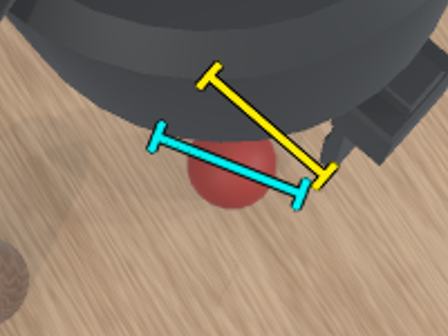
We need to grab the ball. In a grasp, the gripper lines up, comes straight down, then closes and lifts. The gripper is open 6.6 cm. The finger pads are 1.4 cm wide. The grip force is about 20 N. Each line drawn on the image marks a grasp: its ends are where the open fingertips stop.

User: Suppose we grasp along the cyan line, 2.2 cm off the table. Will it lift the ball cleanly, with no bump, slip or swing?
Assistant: Yes.
